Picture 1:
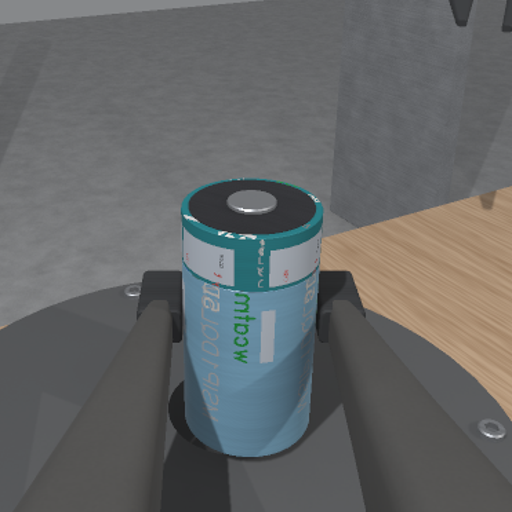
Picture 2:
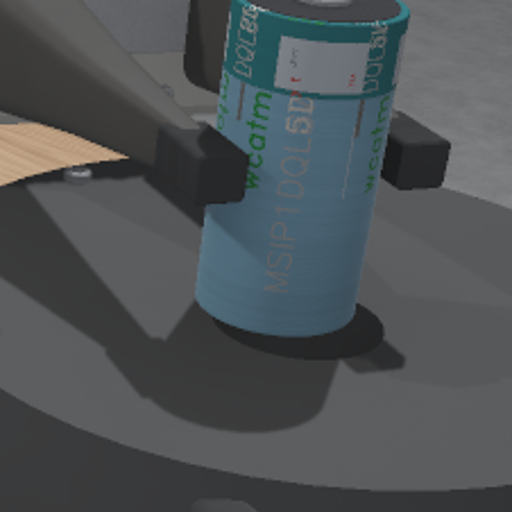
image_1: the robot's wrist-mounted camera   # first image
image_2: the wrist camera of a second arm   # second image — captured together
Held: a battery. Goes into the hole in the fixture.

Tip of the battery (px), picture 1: (246, 411)
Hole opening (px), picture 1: (233, 406)
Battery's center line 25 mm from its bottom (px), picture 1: (248, 333)
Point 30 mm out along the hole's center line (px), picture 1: (235, 313)
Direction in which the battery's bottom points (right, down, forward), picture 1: [0.00, 0.92, 0.40]
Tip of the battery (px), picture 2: (274, 302)
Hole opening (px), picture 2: (297, 320)
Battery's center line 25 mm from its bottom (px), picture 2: (292, 186)
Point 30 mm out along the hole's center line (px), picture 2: (320, 180)
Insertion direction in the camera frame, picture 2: [-0.07, 0.83, 0.55]
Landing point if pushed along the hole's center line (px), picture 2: (272, 312)
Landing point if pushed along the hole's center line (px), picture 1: (246, 418)

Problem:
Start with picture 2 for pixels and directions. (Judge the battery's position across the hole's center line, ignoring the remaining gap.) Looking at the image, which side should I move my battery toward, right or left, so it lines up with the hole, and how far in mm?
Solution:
Right, 5.3 mm

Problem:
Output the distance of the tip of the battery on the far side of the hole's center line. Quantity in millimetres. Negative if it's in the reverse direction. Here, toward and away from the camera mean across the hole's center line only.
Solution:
2.3
